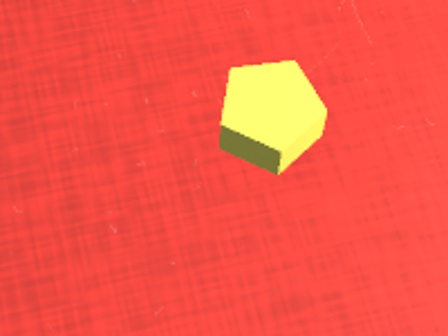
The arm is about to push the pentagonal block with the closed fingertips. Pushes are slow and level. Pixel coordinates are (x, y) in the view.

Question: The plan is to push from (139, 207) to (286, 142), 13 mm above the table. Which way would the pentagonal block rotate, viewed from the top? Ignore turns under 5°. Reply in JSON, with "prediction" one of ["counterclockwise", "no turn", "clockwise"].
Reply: {"prediction": "counterclockwise"}
